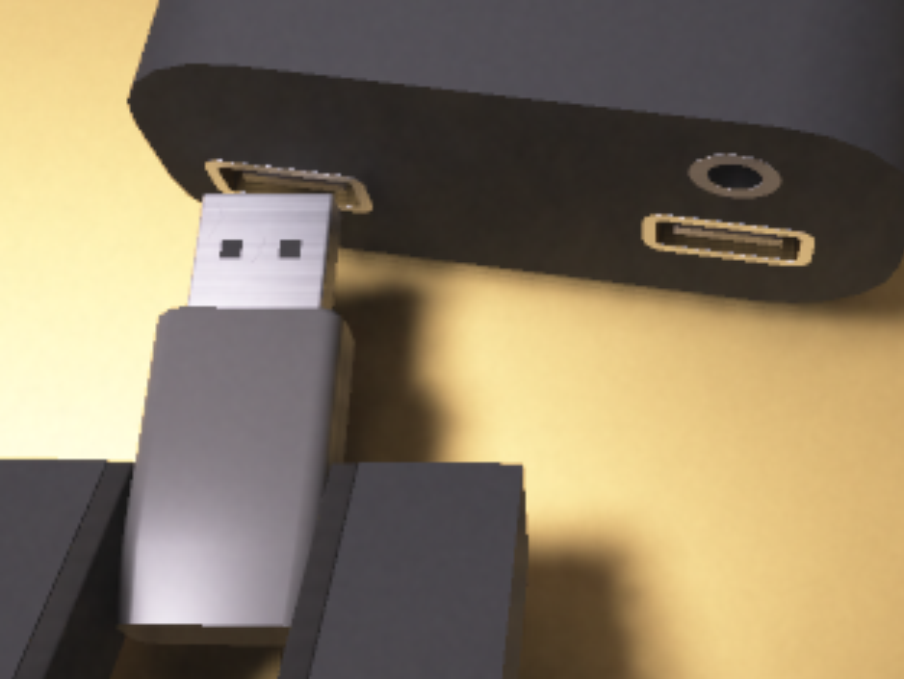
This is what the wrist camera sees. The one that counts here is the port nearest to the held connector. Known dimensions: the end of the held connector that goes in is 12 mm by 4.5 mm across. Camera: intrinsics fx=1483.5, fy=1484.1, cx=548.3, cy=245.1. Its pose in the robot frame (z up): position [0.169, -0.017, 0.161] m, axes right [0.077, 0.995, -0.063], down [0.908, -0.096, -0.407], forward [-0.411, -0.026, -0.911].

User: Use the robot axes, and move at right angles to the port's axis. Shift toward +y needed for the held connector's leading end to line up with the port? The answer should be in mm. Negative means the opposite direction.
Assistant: 1

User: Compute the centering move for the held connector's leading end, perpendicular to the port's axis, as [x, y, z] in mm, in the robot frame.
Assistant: [0.3, 1.1, 0.1]

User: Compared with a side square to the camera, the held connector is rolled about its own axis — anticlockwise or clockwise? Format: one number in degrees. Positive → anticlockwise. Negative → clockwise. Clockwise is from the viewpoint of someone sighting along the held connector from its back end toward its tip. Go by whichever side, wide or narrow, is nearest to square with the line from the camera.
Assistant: 16.0

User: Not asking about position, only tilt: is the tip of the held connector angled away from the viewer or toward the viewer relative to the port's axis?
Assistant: Away

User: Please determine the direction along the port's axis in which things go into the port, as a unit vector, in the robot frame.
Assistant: [-0.97, 0.24, 0.00]
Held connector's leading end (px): (273, 204)
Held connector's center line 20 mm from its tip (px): (247, 410)
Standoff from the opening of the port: 2 mm
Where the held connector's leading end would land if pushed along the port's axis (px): (278, 185)
